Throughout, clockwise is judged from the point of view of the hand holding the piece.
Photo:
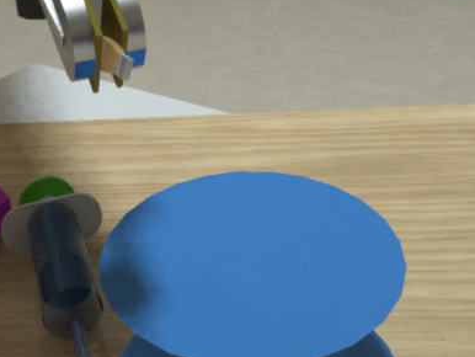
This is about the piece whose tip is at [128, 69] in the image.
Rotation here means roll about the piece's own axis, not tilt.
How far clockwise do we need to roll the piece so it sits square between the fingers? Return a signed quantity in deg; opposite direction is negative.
22

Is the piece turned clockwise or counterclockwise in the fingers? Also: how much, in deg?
counterclockwise, 22°

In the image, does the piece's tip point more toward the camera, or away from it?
toward
